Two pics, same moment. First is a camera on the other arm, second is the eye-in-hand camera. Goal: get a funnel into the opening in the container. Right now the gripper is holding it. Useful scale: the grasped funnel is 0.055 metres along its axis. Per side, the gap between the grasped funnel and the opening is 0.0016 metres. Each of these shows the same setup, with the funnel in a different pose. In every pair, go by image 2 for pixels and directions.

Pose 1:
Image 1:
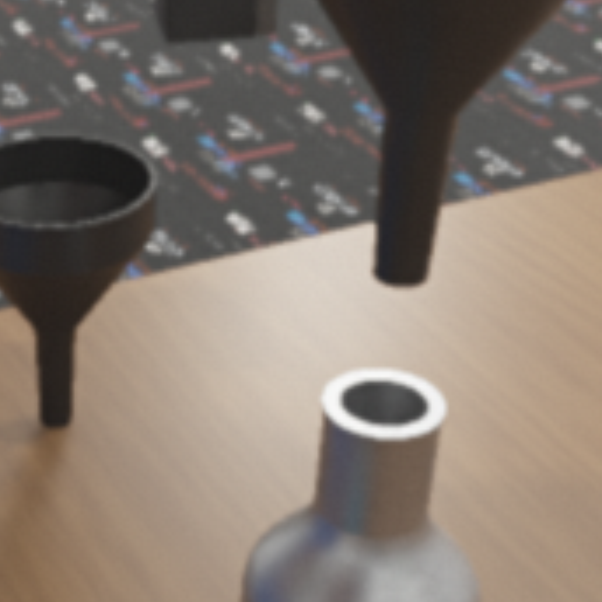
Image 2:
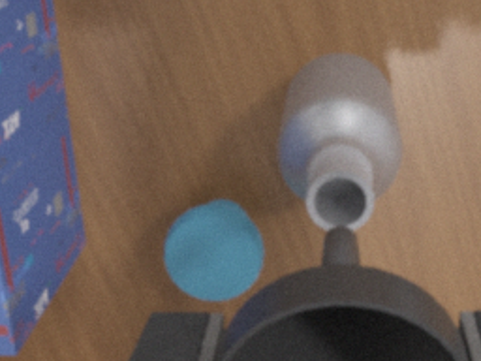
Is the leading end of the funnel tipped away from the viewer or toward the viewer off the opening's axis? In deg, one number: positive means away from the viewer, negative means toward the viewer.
0

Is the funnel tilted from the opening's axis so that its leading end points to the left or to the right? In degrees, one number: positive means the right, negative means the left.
0
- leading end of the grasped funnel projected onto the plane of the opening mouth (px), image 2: (340, 202)
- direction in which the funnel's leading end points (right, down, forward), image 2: [0.01, -0.43, 0.90]

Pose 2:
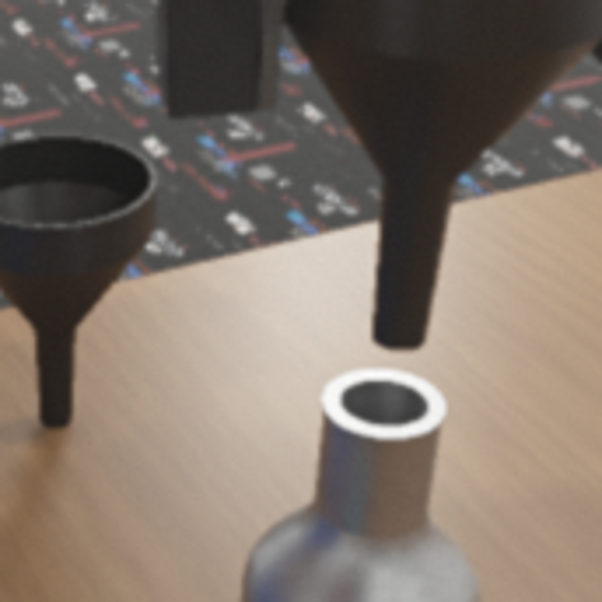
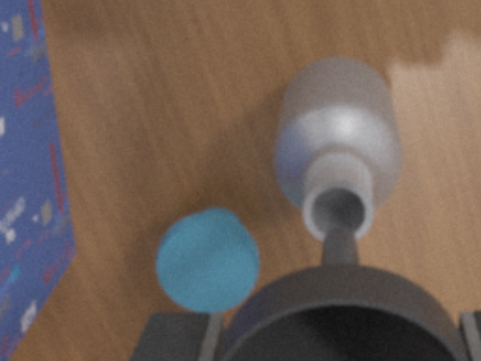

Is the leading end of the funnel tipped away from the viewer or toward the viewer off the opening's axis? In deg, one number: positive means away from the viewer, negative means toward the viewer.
0

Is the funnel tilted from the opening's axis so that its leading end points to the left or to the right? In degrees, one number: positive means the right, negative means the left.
0
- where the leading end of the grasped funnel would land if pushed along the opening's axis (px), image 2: (339, 219)
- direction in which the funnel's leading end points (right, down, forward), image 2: [0.01, -0.42, 0.91]

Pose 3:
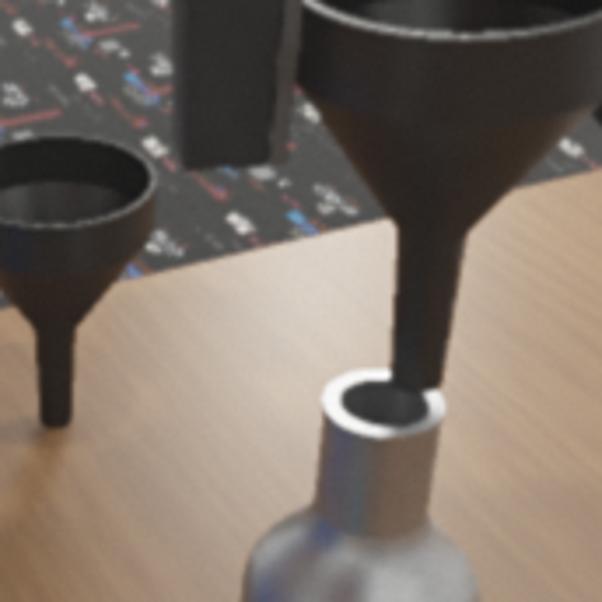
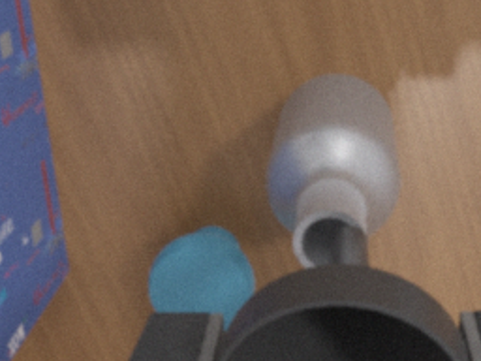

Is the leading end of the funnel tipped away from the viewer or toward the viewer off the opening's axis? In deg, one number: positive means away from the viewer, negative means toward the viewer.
0

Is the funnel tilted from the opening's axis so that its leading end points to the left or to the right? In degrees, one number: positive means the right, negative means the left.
1
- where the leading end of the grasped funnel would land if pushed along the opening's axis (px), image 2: (351, 236)
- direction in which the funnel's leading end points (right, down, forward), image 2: [0.05, -0.43, 0.90]
